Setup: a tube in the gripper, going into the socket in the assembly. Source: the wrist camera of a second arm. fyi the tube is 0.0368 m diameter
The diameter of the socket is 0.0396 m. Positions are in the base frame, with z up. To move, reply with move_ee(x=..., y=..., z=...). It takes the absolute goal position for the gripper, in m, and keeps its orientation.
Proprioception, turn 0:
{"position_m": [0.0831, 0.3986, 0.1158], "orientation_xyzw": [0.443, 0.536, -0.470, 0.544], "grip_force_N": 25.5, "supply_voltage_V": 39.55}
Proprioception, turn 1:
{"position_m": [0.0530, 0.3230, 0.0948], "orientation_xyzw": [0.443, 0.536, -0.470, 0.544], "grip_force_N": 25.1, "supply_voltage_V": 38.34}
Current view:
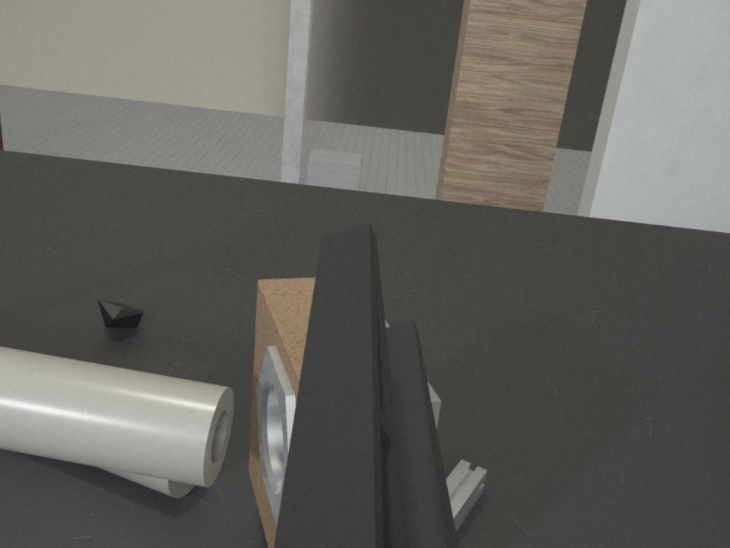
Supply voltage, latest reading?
38.34 V
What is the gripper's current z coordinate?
0.0948 m
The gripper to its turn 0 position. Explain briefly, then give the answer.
Now at [0.0530, 0.3230, 0.0948]
Move by [0.0301, 0.0756, 0.0210]
x: 0.0530 + 0.0301 = 0.0831
y: 0.3230 + 0.0756 = 0.3986
z: 0.0948 + 0.0210 = 0.1158
Final answer: move_ee(x=0.0831, y=0.3986, z=0.1158)
